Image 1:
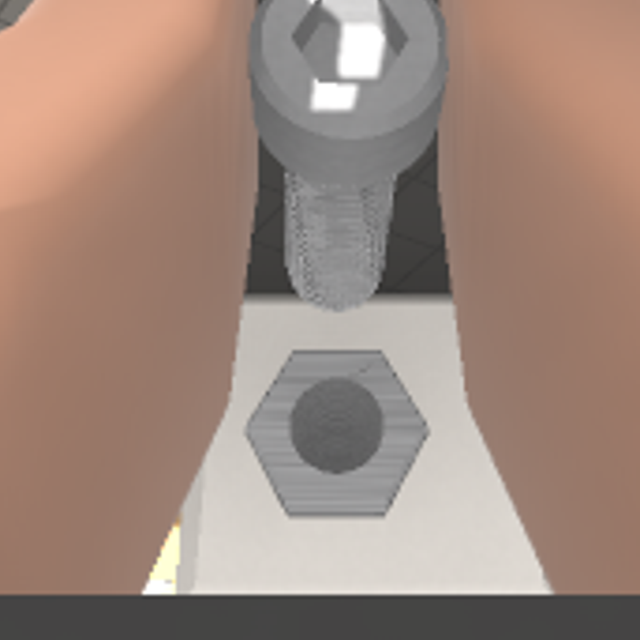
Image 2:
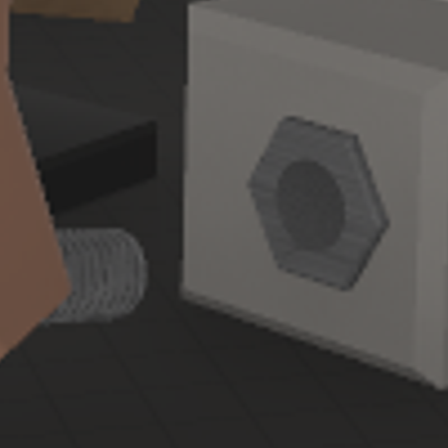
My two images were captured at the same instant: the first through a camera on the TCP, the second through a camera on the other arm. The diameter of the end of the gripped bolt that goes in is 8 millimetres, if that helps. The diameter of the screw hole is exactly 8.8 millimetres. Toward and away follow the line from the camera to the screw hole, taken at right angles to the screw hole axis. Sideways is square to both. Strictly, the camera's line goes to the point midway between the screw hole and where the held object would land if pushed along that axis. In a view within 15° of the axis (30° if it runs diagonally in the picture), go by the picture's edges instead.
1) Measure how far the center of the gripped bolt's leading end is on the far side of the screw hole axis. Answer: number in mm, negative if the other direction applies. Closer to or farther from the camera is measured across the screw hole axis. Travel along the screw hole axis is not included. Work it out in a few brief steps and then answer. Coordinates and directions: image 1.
Image 1: tip at [334, 264], screw hole at [336, 424]
Image 2: tip at [117, 273], screw hole at [310, 205]
Let g be the gap along the axis, d the offset away from image 1's camera, and s the offset to the right in image 1
s ≈ 0.0 mm
In image 1 it looks 11.7 mm out along the axis: 0.44 g + 0.9 d = 11.7
In image 2 it looks 18.1 mm out along the axis: 0.7 g + 0.31 d + 0.64 s = 18.1
Solving: g = 25.7 mm, d = 0.5 mm
Final answer: 0.5
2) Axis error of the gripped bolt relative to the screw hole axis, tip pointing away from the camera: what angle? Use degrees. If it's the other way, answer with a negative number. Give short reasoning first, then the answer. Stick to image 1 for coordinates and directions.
If it were straight, the gripped bolt would be seen about 32° from end-on
It's seen about 21° from end-on
Its back end leans 32 - 21 = 11° toward the camera, so its tip points away from the camera
Final answer: 11
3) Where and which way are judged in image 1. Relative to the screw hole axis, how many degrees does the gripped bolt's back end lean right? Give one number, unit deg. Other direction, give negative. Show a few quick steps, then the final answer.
Tip at [334, 264]
30 mm back along its center line: [346, 84]
If it were straight, that would be at [332, 10]
The difference has a component of 13.7 px right
At about 15.23 px/mm, that's 13.7 / 15.23 = 0.9 mm
Its back end leans asin(0.9 / 30) = 2° that way, so its tip points left
Final answer: 2
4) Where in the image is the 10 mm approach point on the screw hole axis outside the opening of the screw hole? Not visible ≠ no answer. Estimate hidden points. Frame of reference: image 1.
[336, 369]
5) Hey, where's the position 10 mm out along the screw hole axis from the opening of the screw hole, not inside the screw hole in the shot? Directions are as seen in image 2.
[238, 229]
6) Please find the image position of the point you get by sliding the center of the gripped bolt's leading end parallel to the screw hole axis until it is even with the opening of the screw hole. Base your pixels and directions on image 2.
[310, 209]
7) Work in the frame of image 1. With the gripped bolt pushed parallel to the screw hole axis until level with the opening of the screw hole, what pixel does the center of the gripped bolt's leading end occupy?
[336, 420]
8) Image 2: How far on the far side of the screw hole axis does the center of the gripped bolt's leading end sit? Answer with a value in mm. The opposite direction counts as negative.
0.1
